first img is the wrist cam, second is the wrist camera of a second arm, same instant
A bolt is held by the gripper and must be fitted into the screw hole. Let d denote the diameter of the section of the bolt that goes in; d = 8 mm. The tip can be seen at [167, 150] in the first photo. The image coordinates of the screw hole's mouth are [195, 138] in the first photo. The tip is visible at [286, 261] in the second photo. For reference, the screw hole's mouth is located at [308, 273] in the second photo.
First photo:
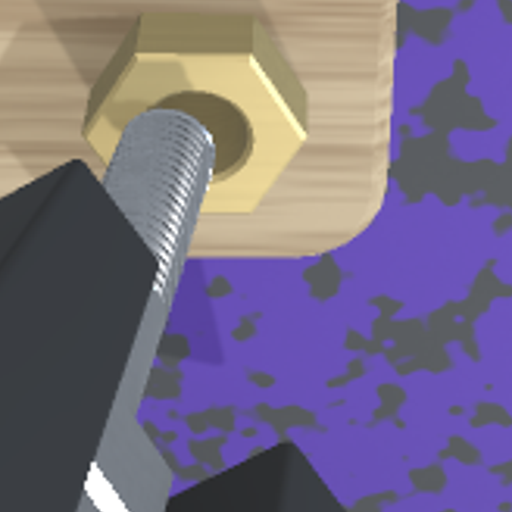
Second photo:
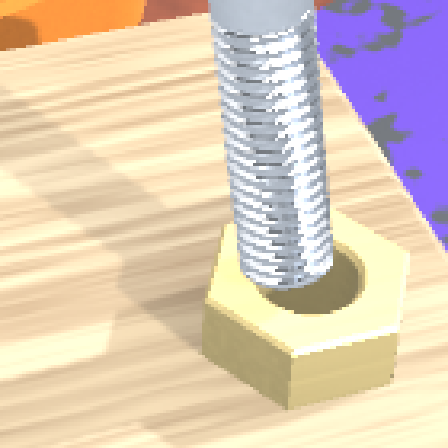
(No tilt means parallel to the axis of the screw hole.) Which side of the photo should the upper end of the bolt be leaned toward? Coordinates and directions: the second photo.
The right.
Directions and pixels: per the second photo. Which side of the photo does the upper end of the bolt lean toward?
The left.
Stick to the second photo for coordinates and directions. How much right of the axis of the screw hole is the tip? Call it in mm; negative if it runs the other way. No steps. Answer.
-1.9
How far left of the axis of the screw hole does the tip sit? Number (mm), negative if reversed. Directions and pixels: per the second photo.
+1.9
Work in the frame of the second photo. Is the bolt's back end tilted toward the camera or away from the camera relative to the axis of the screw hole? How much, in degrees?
5.3° away
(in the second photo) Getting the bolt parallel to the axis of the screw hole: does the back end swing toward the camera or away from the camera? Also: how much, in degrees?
5.3° toward
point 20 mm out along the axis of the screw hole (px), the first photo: [179, 299]
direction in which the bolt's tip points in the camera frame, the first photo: [0.00, -0.38, 0.92]
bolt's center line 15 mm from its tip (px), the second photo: [271, 108]
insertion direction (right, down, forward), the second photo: [-0.02, 0.74, 0.67]
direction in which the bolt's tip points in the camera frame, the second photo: [0.11, 0.80, 0.58]
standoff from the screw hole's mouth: 1.9 mm
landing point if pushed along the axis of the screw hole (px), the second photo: [284, 277]
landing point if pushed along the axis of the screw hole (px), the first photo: [169, 137]
